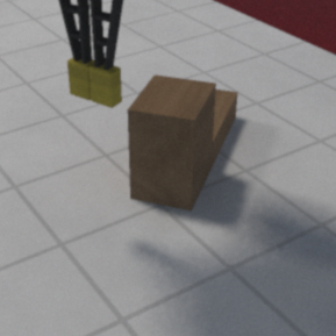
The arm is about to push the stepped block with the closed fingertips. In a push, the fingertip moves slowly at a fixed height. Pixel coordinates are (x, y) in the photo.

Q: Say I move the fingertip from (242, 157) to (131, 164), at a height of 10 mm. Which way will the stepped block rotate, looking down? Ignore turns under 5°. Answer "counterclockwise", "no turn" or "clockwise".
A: clockwise
